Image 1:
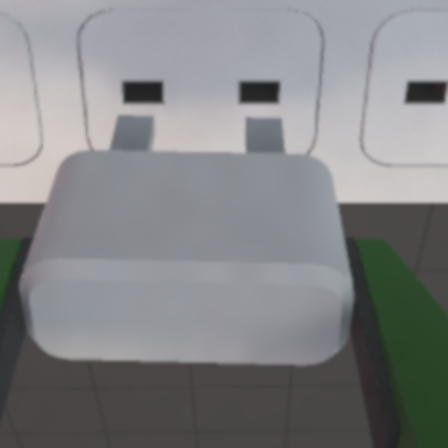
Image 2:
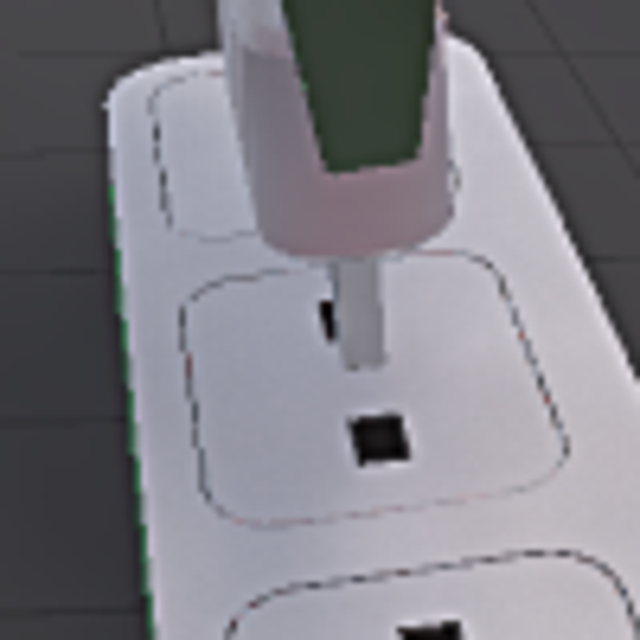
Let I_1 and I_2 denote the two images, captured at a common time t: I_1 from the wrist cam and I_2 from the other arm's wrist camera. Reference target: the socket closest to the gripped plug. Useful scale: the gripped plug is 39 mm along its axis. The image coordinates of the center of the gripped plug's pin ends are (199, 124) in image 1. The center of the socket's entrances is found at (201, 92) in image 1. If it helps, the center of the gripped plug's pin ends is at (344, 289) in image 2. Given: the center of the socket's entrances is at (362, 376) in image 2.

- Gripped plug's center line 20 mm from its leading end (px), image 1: (193, 208)
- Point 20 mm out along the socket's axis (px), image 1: (198, 164)
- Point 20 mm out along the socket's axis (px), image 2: (350, 211)
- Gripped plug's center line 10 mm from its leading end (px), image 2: (337, 206)
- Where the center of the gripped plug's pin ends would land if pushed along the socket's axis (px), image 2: (350, 377)
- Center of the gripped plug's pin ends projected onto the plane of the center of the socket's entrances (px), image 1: (200, 87)
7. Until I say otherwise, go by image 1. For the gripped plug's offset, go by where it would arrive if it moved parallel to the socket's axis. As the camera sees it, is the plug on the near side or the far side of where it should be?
the near side
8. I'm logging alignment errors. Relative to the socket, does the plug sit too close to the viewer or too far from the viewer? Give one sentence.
It sits too close to the viewer.
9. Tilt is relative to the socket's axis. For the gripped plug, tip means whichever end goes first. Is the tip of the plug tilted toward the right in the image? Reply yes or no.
yes
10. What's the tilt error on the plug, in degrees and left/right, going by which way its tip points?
2° right
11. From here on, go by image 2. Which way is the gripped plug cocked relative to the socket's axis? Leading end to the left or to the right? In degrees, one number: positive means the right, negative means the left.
0
